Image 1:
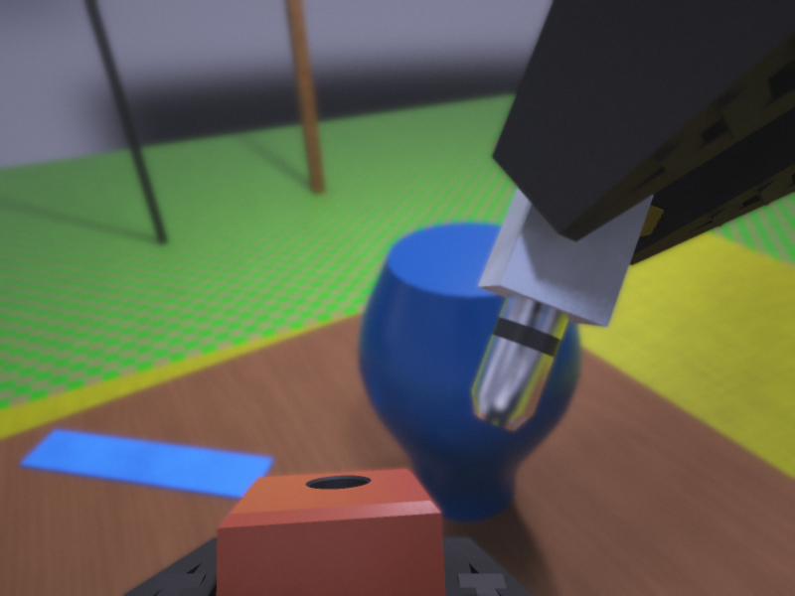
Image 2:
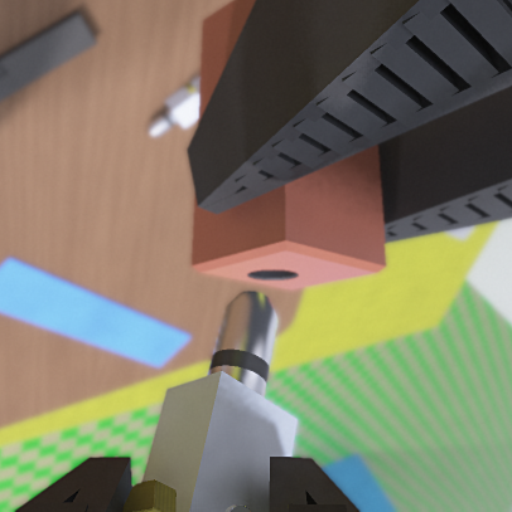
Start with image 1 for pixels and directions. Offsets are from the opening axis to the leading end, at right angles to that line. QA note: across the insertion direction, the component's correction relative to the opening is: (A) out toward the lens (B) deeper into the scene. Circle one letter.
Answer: B
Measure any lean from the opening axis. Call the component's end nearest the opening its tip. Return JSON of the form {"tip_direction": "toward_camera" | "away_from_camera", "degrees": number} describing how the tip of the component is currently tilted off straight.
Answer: {"tip_direction": "away_from_camera", "degrees": 6.2}
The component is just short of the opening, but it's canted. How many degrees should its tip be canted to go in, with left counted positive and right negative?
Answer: -23.1°
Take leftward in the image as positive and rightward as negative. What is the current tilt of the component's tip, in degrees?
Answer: 23.1°
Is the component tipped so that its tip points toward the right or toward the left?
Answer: Its tip points toward the left.
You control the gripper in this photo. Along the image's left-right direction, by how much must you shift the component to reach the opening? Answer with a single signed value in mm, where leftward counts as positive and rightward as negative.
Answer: +18.6 mm
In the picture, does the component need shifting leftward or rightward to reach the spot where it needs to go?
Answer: It needs shifting leftward.
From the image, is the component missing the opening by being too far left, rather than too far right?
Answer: No
